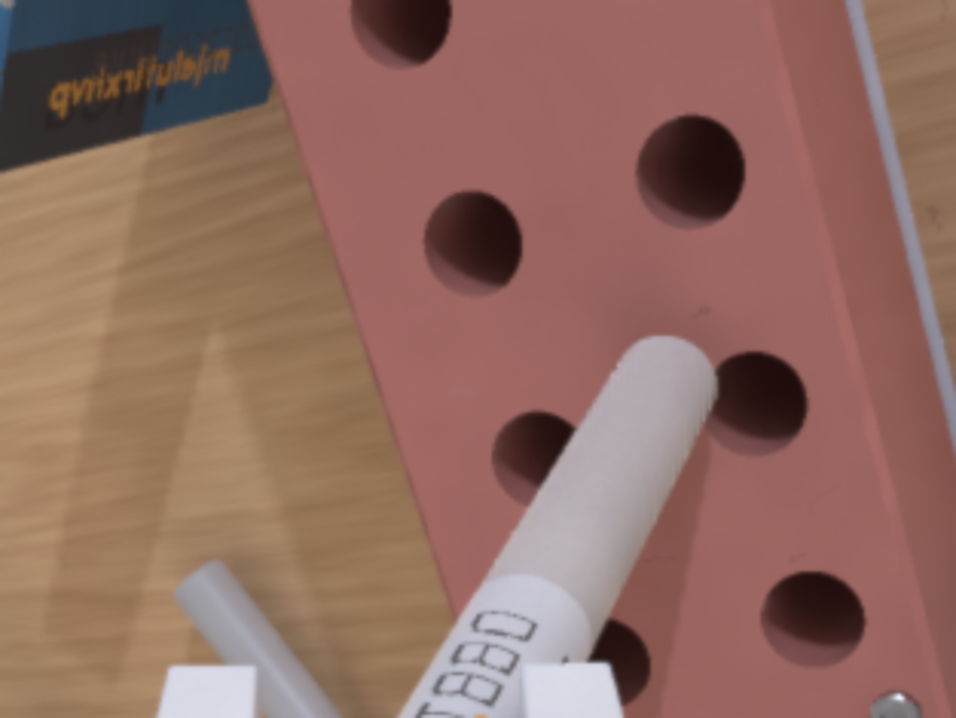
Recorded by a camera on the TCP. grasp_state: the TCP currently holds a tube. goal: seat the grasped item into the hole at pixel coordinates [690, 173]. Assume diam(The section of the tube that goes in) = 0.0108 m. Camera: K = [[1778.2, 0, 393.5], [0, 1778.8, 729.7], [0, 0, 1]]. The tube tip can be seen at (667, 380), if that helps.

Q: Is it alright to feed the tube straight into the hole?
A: Not yet. Tilt the tube's back end 12 degrees toward the top of the picture, pivoting on its tip. Move the tube 20 mm toward the top of the picture. Then guide it straight in.
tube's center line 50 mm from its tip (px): (531, 626)
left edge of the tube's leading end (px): (622, 376)
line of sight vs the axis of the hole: 13 degrees
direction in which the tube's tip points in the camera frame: [0.34, -0.56, 0.76]
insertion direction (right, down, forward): [0.35, -0.38, 0.85]
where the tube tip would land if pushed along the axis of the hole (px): (677, 371)
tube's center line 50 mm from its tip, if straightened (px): (531, 513)
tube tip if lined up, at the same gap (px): (680, 178)
